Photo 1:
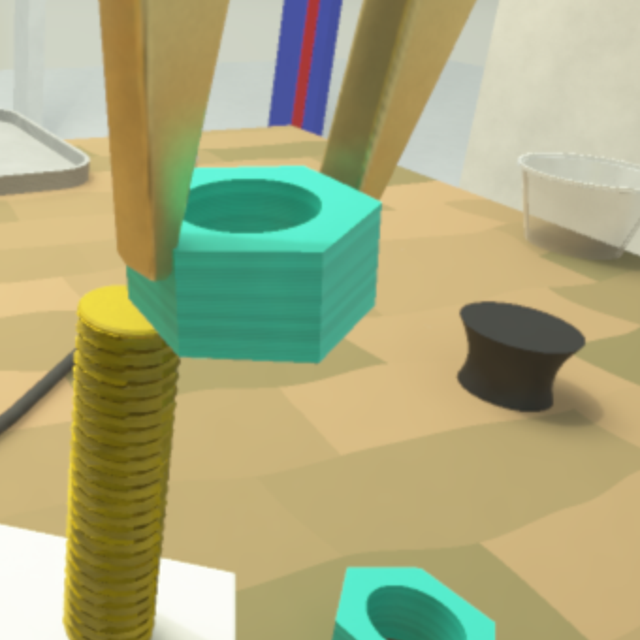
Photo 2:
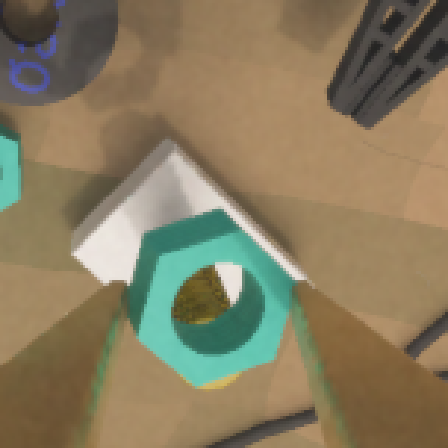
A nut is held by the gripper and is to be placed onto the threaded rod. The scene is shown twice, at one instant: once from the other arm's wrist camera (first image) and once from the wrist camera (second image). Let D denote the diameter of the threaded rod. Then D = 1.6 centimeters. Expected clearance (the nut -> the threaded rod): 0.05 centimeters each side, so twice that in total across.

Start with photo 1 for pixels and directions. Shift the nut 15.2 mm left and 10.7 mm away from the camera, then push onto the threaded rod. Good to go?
No. Tilt the nut's rear end 7° right and 4° away from the camera, pivoting on its leading end. Then make that move, and guide it straight on.
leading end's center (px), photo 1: [246, 304]
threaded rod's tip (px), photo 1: [130, 306]
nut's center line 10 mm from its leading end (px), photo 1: [245, 231]
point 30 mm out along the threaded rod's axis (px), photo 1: [144, 103]
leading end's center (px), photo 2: [198, 281]
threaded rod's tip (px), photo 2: [210, 355]
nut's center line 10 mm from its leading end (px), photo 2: [213, 302]
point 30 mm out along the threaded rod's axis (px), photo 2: [234, 429]
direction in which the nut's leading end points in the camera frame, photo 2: [-0.25, -0.26, 0.93]
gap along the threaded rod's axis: 7.6 mm
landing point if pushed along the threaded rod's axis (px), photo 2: [193, 268]
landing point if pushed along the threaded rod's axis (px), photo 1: [239, 357]
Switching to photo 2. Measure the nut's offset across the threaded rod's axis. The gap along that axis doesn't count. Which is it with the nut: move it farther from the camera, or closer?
Move it farther from the camera, 18.4 mm.
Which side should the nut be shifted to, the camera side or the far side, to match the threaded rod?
The far side, 18.4 mm.
